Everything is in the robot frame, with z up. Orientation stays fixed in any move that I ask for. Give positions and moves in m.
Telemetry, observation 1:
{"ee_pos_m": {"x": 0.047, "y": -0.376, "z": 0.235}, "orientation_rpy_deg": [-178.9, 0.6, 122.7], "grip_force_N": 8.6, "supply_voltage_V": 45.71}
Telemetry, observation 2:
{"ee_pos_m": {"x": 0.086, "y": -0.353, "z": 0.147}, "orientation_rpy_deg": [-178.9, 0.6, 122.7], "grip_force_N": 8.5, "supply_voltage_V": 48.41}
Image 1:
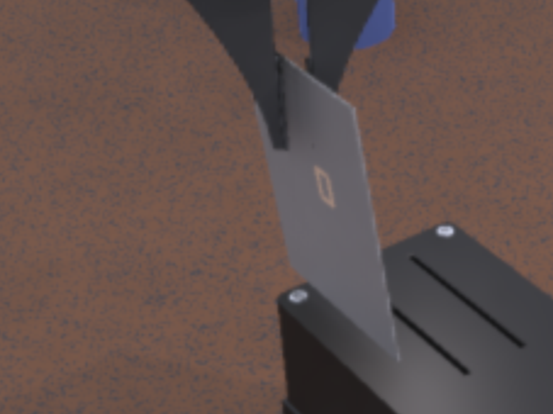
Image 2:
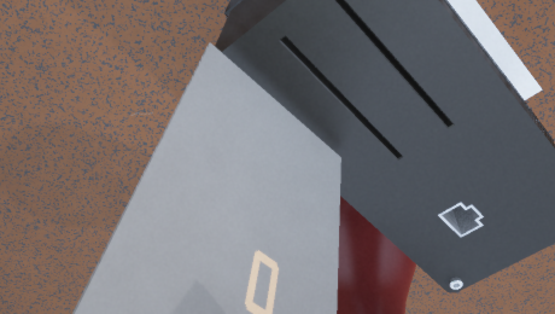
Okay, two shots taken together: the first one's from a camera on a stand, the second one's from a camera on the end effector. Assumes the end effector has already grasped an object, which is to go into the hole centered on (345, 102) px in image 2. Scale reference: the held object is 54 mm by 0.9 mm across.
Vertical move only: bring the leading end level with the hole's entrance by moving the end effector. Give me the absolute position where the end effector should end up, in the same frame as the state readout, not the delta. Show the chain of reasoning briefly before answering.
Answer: Now at {"x": 0.086, "y": -0.353, "z": 0.147}
Move by {"x": 0.000, "y": 0.000, "z": -0.003}
x: 0.086 + 0.000 = 0.086
y: -0.353 + 0.000 = -0.353
z: 0.147 - 0.003 = 0.144
=> {"x": 0.086, "y": -0.353, "z": 0.144}
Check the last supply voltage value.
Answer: 48.41 V
